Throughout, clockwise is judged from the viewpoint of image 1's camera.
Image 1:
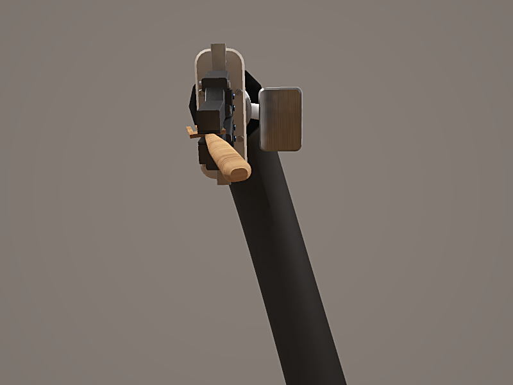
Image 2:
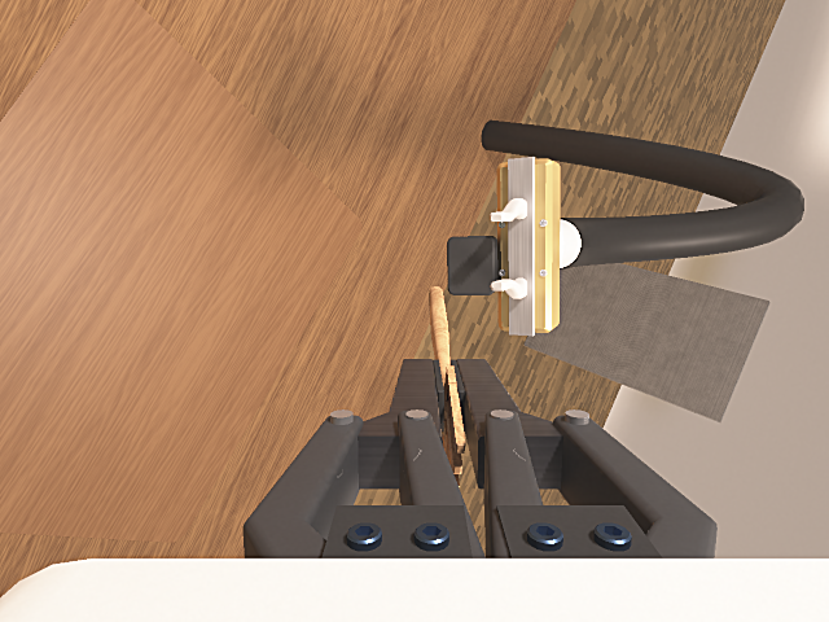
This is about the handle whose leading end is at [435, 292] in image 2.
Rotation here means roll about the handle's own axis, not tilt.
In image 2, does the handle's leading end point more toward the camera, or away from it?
away

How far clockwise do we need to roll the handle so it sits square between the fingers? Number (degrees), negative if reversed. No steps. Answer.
5
